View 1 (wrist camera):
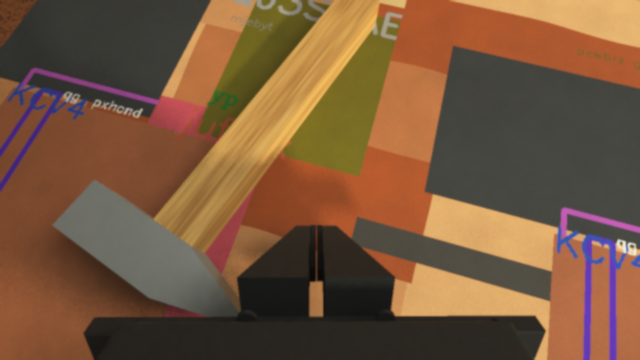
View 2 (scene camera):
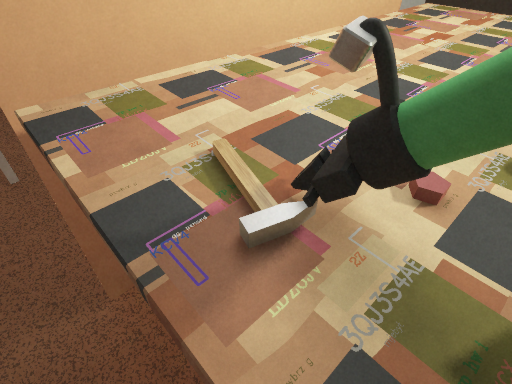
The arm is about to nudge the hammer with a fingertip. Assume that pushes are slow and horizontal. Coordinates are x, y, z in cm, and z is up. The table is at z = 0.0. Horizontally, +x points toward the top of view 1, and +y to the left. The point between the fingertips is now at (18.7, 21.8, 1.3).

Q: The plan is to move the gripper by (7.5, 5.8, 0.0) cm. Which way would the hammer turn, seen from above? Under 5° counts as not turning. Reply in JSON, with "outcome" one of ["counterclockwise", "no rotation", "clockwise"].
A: {"outcome": "counterclockwise"}
